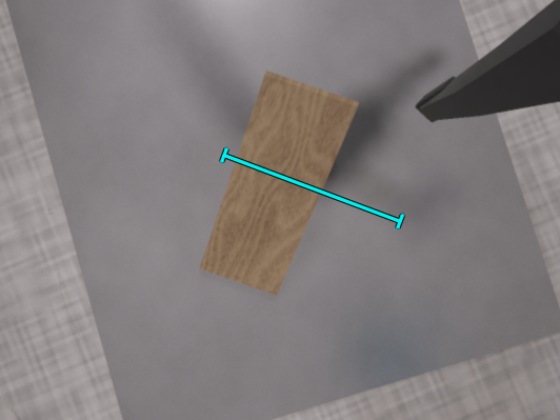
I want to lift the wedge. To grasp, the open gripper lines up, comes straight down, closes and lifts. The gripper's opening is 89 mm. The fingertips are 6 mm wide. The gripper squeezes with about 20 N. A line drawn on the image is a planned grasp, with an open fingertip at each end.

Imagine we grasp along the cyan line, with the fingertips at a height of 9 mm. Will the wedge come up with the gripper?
Yes
